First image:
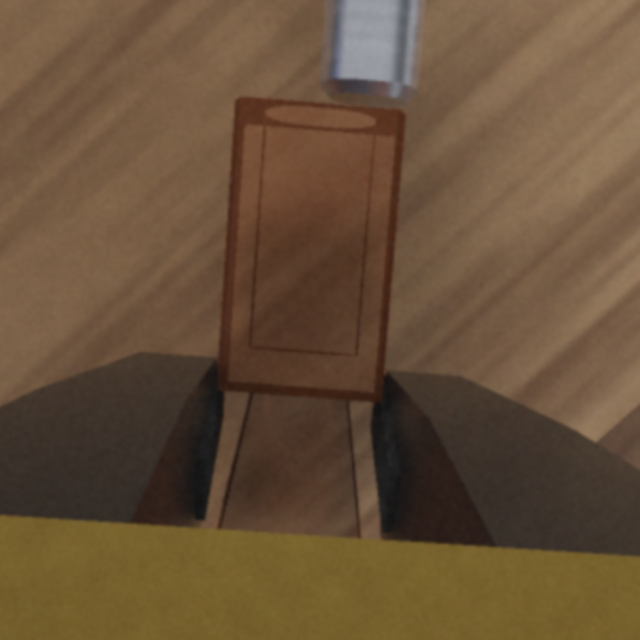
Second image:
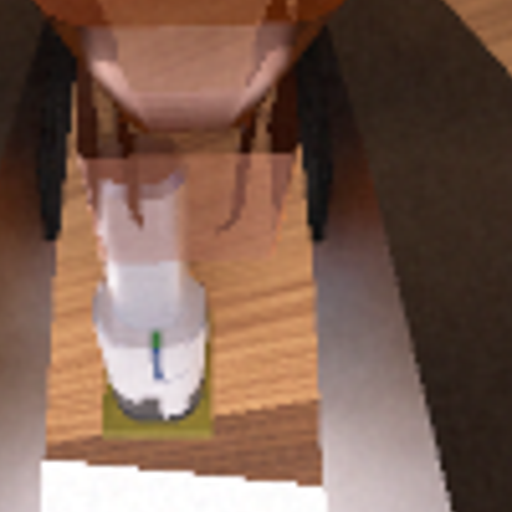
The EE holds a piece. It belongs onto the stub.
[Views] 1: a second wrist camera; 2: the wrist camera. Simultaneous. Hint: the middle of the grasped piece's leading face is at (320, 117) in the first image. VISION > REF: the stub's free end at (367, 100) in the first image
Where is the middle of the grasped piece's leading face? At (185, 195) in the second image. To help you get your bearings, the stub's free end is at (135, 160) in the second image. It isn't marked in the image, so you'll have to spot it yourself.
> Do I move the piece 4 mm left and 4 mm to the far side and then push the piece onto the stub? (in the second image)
Not yet. Roll the piece 2 deg clockwise, as seen from its rear end. Then make that move, and push it straight on.
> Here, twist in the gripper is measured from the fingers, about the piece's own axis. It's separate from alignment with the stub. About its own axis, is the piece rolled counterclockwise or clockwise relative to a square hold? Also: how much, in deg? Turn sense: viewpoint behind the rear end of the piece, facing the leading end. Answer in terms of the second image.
Counterclockwise, 2 deg
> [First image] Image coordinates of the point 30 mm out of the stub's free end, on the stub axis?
(341, 427)
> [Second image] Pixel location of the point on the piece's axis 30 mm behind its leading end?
(186, 28)
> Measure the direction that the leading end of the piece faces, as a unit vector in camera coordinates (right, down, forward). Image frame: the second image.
[-0.02, 0.40, 0.92]
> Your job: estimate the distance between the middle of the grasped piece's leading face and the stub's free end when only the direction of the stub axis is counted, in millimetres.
3 mm
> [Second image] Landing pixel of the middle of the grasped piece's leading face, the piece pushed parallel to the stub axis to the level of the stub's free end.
(185, 206)
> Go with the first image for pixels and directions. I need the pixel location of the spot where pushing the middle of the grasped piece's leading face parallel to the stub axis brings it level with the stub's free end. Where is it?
(323, 84)
